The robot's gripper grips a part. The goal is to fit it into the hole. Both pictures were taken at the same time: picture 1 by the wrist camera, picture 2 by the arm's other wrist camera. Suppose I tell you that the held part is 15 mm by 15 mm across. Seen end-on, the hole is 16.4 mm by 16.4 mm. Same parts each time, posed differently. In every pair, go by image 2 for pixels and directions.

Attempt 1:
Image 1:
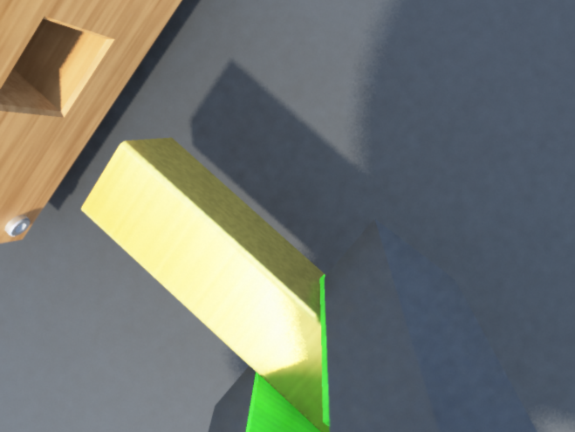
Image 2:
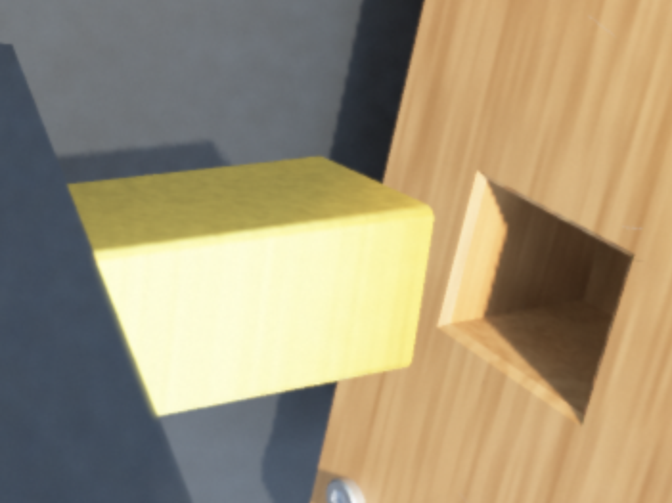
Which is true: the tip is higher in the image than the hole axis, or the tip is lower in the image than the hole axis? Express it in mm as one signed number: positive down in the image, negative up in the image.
-6
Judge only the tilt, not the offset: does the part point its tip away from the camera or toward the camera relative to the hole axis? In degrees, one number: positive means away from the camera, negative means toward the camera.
0
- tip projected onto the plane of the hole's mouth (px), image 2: [523, 232]

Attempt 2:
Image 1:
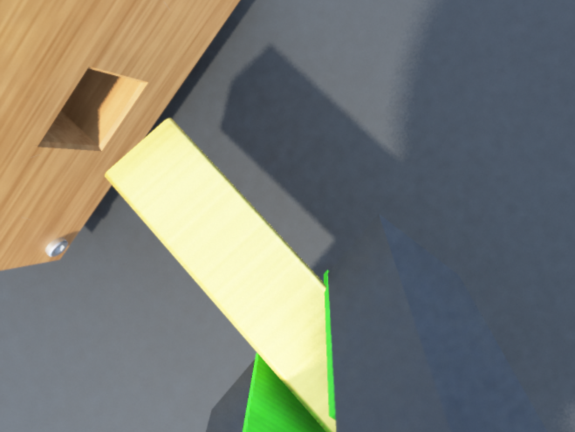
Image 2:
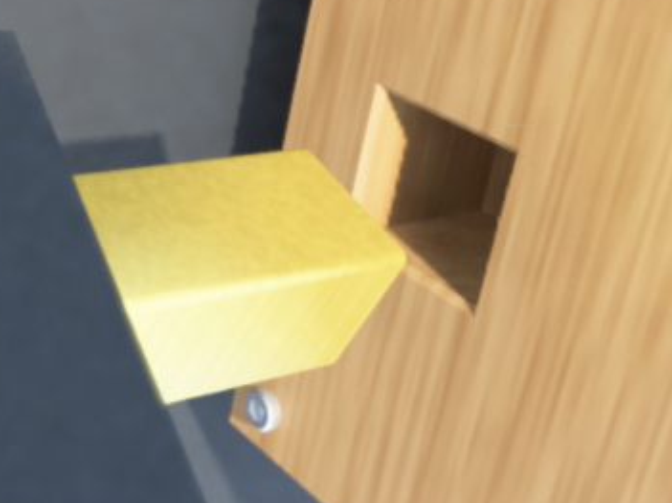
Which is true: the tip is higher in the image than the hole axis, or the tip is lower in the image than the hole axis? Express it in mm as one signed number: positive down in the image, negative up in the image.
+4
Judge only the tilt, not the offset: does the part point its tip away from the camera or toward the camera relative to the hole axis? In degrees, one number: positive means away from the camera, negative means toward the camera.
+6
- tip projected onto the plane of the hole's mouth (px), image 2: [445, 232]
